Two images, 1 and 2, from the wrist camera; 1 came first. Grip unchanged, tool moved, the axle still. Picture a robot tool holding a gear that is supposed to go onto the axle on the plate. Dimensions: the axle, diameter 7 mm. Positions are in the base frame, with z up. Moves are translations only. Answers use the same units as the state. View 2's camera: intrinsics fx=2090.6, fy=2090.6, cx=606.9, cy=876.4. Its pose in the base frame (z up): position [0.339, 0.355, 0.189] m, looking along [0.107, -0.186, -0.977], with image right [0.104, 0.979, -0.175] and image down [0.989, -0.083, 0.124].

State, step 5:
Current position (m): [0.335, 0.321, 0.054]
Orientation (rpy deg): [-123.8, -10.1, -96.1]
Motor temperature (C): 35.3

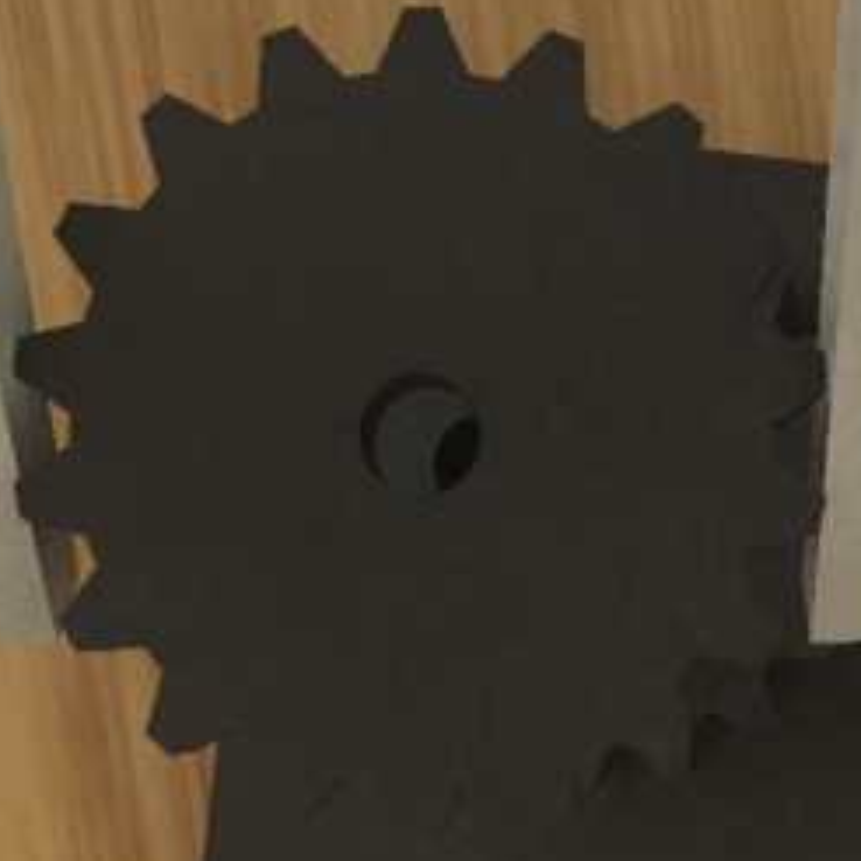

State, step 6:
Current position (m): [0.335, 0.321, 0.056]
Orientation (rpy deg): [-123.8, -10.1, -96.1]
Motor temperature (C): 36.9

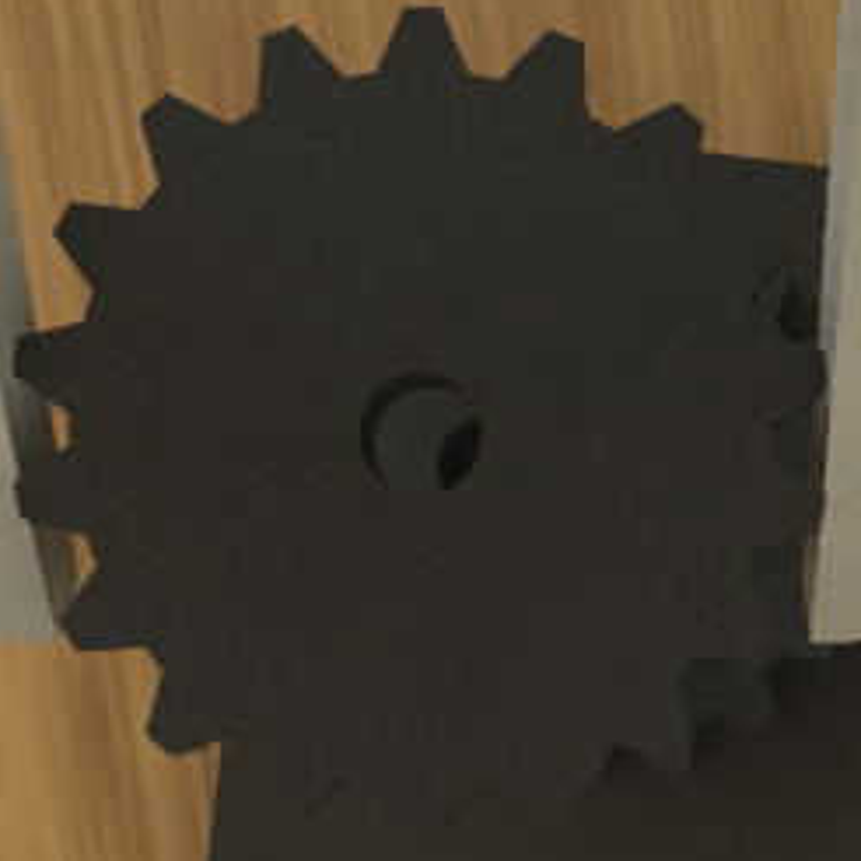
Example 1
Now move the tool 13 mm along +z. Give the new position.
[0.335, 0.321, 0.069]

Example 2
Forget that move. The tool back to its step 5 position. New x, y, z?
[0.335, 0.321, 0.054]

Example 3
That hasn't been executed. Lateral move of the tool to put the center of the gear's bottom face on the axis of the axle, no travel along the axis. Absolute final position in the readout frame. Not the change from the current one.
[0.336, 0.322, 0.056]
